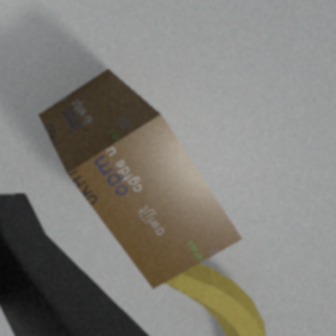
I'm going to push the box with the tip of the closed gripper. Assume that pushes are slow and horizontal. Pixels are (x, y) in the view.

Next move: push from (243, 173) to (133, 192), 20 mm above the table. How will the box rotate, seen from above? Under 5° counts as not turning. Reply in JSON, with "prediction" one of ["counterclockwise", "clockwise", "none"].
{"prediction": "clockwise"}
